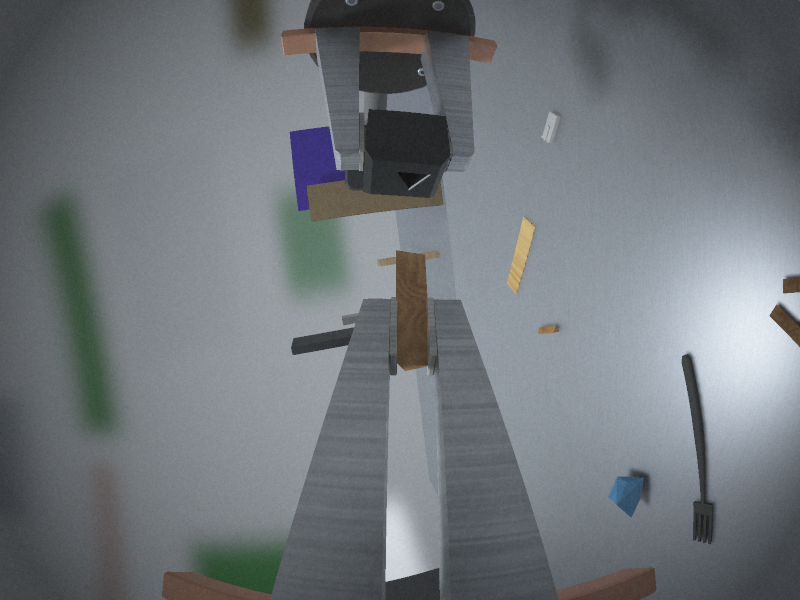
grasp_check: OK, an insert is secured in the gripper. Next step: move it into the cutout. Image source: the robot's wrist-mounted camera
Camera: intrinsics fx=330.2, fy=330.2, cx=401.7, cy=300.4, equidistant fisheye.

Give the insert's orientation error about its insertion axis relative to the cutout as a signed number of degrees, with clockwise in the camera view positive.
10°
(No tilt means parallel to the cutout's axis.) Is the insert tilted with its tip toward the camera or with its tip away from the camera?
It's tilted 9° with its tip away from the camera.
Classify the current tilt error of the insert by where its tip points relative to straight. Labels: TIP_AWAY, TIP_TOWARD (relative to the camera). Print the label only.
TIP_AWAY
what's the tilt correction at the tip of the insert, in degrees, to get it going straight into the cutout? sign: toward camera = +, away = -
+9°
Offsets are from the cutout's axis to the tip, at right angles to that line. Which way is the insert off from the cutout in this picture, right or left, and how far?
Left, 1.2 mm
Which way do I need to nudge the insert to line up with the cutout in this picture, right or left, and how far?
Right, 1.2 mm
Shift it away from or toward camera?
Toward
